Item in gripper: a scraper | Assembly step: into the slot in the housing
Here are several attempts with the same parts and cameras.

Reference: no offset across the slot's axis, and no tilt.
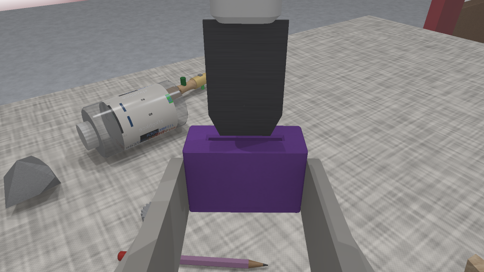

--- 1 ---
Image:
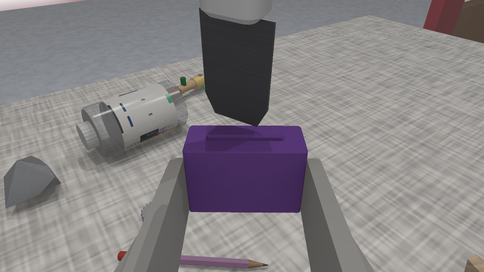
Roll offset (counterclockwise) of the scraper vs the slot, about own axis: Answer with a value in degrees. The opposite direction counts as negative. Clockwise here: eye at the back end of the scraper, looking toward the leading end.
-27
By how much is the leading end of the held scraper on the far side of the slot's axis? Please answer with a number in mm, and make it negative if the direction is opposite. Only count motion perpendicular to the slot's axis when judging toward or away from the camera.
8.5
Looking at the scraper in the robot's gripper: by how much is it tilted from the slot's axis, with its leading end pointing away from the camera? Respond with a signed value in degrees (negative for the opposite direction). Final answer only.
10
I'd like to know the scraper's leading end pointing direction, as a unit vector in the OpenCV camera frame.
[-0.01, 0.75, 0.66]

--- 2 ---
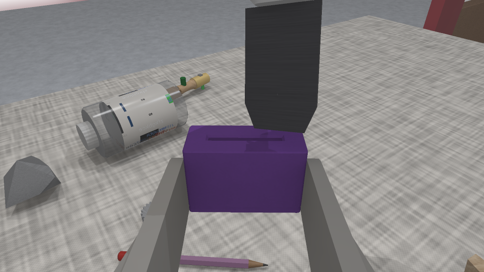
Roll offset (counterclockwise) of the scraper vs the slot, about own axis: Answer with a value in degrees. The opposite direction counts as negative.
-30
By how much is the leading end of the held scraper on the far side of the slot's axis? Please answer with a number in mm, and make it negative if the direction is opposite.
-4.9
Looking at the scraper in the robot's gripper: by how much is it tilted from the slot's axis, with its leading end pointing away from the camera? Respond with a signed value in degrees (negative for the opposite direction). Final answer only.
-21
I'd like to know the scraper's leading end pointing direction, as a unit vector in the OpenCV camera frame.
[0.00, 0.98, 0.19]

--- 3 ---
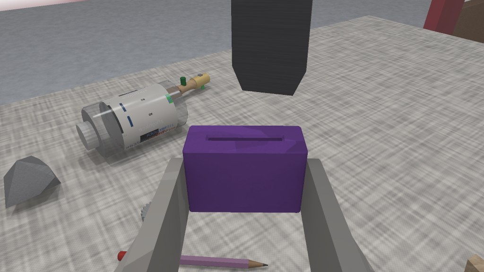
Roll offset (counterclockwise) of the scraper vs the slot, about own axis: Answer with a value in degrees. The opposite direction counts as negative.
-18
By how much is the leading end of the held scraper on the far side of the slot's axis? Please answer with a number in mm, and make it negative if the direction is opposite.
4.6
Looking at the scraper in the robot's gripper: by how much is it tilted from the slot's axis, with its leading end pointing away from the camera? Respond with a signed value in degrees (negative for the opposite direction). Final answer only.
-5
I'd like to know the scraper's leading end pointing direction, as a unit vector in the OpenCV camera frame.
[0.00, 0.89, 0.45]
